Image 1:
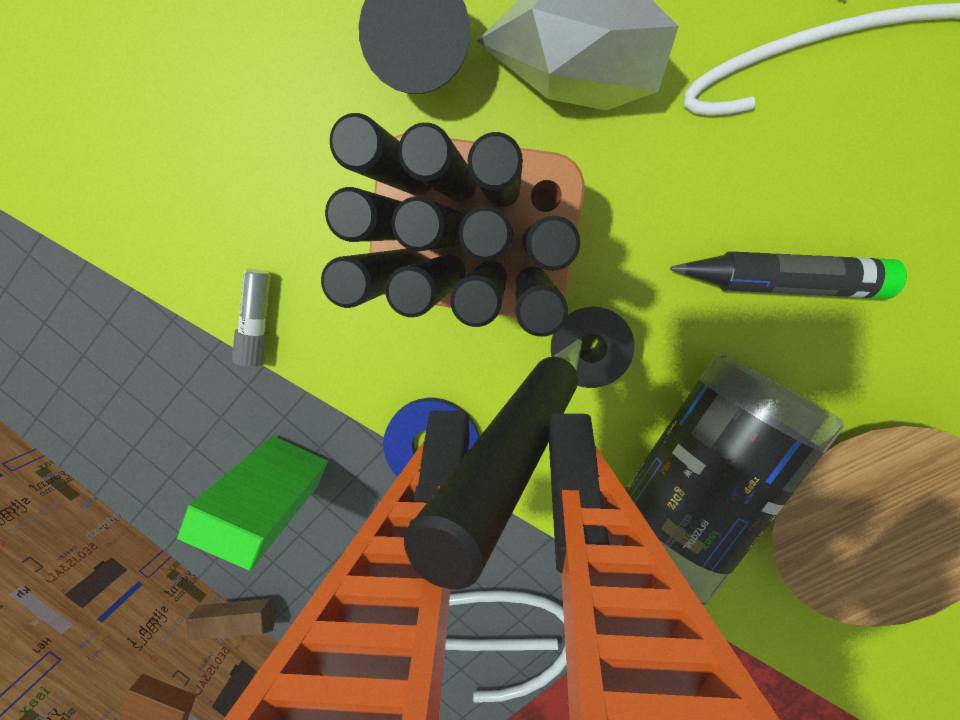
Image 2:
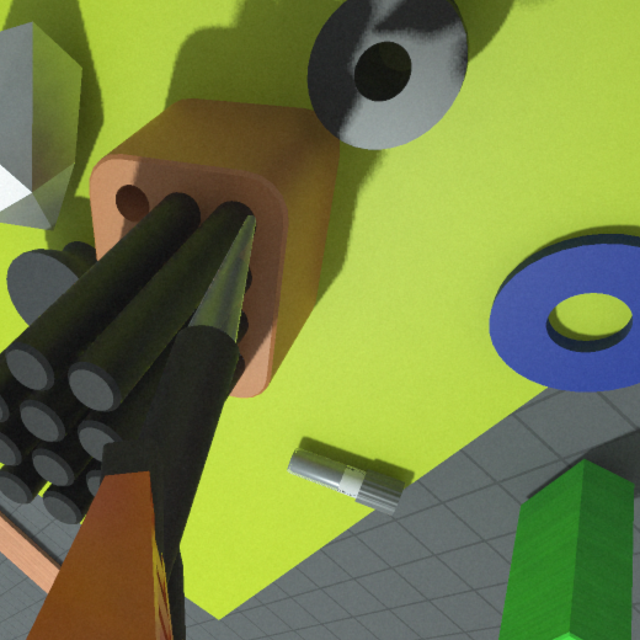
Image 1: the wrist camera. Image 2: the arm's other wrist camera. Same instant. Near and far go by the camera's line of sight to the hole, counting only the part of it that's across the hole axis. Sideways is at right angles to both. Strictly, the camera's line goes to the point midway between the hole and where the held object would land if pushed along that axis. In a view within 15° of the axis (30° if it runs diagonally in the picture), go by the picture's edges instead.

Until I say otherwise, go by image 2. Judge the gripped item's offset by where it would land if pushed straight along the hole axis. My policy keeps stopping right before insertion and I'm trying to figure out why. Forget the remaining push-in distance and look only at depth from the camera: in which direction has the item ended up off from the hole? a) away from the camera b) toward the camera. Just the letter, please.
b
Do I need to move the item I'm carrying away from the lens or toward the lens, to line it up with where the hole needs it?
I need to move it away from the lens.
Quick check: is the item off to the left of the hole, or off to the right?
It's off to the right.
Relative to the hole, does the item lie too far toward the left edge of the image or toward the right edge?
It lies too far toward the right edge.
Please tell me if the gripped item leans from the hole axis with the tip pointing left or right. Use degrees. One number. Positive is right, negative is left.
-16
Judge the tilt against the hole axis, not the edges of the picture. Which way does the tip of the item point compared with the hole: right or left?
Left
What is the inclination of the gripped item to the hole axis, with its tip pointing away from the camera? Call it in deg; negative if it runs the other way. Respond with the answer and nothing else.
-7
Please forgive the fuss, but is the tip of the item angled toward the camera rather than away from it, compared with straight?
Yes
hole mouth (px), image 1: (546, 196)
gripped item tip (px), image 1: (578, 342)
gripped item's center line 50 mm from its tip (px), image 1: (535, 408)
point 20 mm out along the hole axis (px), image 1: (550, 190)
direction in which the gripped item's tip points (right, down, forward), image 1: [0.35, -0.31, 0.88]
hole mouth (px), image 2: (132, 203)
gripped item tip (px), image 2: (251, 218)
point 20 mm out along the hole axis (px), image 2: (92, 239)
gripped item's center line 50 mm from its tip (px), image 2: (175, 438)
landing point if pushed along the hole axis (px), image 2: (296, 164)
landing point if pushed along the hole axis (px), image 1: (569, 326)
